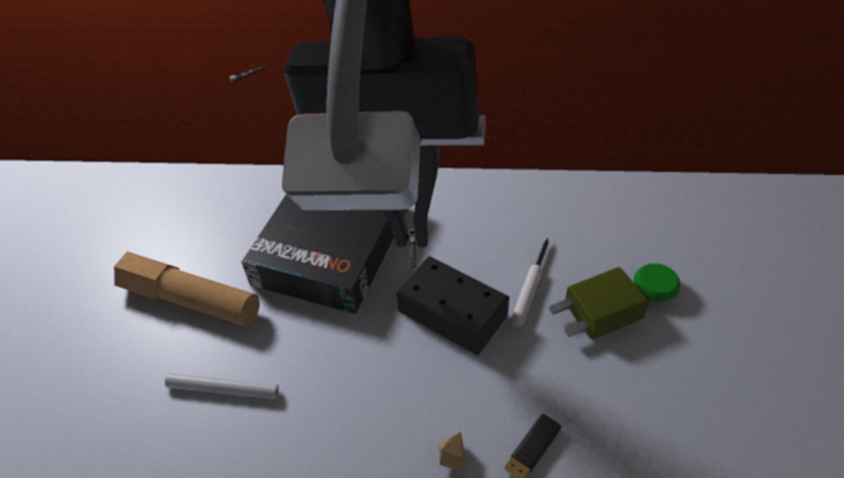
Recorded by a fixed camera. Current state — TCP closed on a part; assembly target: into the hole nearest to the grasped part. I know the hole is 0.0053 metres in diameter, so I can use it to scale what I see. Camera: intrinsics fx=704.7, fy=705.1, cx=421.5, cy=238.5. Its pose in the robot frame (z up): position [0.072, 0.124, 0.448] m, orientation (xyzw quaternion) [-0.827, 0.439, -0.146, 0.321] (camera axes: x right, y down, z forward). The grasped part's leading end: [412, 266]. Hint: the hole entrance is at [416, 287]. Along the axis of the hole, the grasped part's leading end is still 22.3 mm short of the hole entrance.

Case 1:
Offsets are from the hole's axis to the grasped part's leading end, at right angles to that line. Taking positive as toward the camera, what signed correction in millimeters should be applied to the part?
+2.4 mm
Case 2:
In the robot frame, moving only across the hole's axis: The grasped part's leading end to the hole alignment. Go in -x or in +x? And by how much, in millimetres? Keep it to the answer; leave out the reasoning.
-x, 0.9 mm
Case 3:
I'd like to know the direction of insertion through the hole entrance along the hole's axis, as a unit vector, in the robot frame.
[0.00, 0.00, -1.00]
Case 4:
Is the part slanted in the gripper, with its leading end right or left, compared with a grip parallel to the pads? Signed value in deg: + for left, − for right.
7
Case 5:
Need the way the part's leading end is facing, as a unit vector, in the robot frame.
[0.00, 0.05, -1.00]
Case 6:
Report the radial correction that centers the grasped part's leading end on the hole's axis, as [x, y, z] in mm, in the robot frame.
[-0.9, -2.7, 0.0]
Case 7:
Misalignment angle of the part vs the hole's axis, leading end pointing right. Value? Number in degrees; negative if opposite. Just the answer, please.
-2
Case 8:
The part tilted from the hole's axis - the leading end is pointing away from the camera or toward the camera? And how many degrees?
away, 2°
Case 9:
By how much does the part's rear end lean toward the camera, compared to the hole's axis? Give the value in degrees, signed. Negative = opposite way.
2
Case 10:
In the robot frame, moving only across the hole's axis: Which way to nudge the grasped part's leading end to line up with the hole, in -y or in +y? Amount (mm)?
-y, 2.7 mm
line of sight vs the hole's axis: 37°
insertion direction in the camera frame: [0.04, 0.66, 0.75]
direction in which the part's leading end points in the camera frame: [0.00, 0.64, 0.77]
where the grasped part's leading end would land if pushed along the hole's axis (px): [414, 285]
